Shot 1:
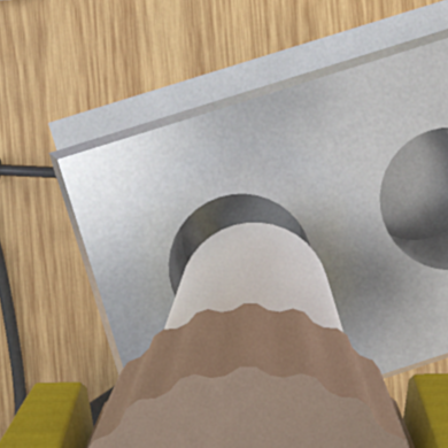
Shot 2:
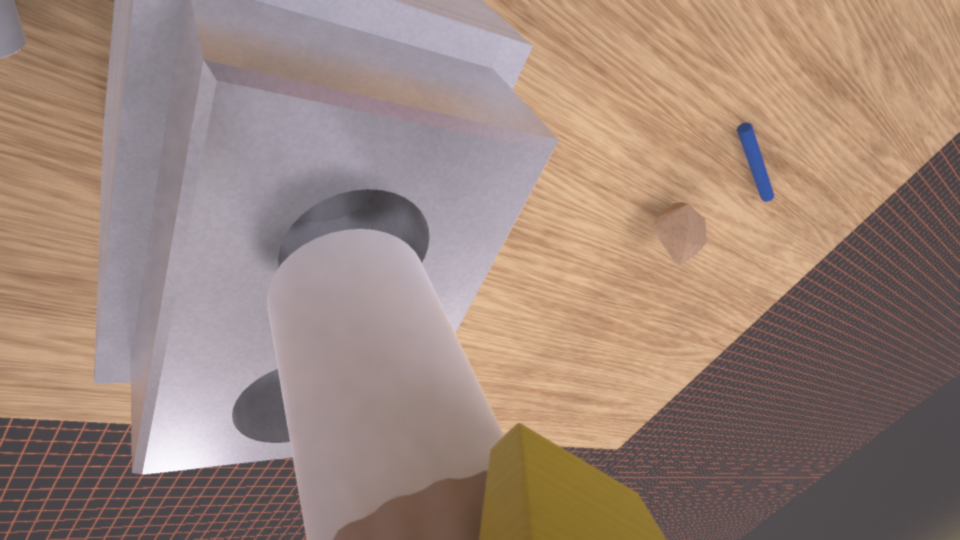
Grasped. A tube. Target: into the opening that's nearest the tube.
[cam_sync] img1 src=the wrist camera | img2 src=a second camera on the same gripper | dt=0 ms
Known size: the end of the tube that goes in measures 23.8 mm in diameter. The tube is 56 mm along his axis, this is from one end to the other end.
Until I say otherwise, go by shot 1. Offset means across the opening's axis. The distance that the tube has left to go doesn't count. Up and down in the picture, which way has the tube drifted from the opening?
Down
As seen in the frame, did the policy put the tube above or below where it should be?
Below
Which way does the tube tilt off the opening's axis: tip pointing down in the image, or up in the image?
Up
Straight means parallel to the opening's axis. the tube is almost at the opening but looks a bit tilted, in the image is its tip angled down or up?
its tip is angled up.
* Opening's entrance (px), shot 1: (241, 265)
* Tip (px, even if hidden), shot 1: (254, 293)
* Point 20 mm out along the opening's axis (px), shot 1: (240, 300)
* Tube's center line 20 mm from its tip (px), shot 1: (253, 347)
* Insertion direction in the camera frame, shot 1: [-0.03, 0.00, 1.00]
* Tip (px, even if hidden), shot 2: (347, 289)
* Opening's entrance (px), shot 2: (357, 253)
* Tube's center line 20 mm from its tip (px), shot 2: (379, 387)
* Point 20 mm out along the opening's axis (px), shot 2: (393, 342)
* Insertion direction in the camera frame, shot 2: [-0.38, -0.65, 0.66]
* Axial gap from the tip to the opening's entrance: 7.5 mm
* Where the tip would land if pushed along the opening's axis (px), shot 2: (336, 257)
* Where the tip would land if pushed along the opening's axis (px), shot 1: (253, 281)
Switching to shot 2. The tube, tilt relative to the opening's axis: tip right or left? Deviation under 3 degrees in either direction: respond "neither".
neither
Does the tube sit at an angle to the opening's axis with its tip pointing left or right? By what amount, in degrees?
1 degree right
